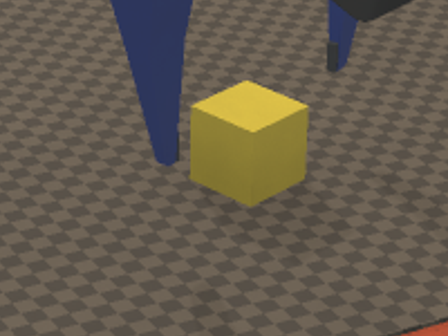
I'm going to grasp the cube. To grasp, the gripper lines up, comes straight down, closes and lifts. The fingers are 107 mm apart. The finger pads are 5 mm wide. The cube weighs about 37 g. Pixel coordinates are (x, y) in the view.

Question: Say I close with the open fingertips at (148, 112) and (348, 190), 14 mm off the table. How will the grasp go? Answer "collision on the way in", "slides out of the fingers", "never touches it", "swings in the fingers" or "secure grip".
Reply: secure grip
